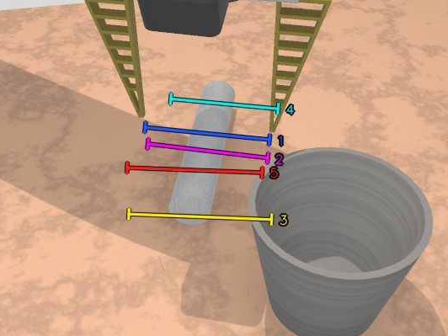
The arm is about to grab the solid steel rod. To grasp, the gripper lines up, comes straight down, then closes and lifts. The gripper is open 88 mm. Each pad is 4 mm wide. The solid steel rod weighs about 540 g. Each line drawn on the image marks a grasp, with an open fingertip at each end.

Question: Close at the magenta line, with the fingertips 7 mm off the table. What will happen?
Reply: It's held firmly, and lifts cleanly.
